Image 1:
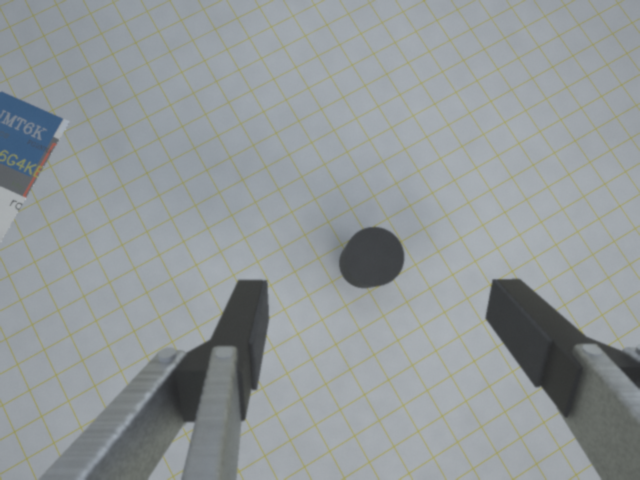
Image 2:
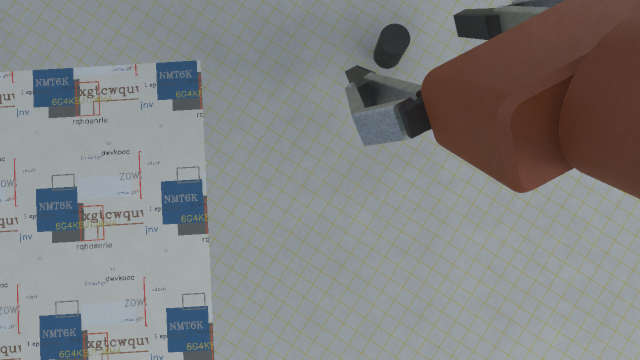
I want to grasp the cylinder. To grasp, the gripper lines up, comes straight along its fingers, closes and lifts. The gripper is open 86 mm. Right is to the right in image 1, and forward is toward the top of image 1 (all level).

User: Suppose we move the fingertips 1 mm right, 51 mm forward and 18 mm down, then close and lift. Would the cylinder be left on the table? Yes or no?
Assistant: Yes
